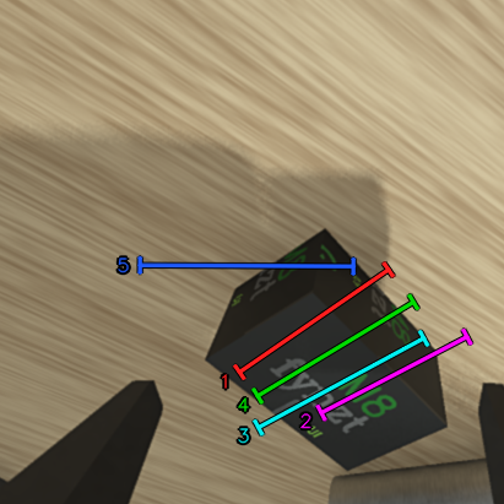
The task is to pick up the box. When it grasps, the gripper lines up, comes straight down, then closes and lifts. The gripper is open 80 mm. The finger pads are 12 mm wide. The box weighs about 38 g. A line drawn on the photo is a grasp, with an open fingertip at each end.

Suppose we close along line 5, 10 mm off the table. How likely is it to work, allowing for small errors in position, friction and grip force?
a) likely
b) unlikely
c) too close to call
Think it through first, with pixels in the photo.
Open fingertips: [140, 265] and [353, 266]
Way in: a finger hits the box at [350, 332].
Answer: b
